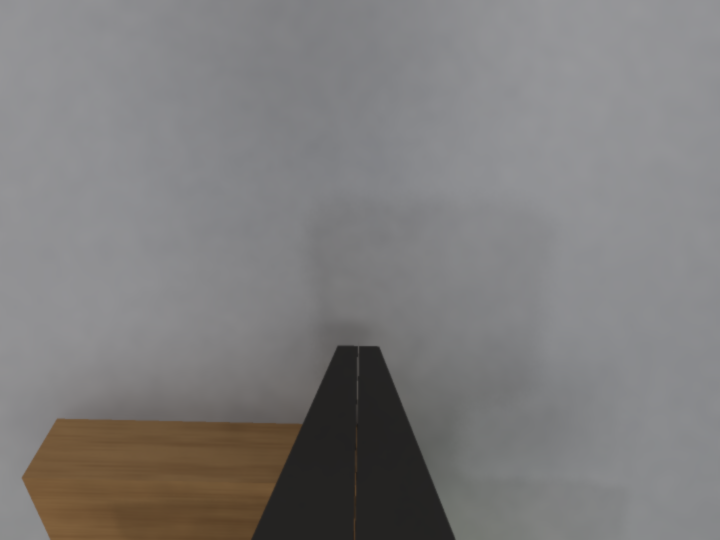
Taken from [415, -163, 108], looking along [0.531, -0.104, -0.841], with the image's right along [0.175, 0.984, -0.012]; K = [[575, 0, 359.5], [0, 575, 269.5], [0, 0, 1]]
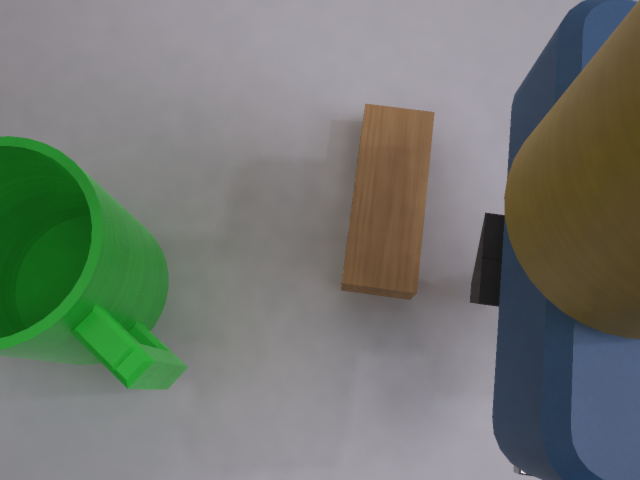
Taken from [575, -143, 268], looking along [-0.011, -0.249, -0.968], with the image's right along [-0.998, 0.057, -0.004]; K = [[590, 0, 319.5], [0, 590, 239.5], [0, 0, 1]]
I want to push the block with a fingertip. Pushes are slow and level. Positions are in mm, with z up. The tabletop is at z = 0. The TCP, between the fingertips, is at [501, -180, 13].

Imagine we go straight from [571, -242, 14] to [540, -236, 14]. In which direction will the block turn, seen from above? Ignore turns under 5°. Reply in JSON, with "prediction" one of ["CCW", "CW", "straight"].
{"prediction": "CW"}
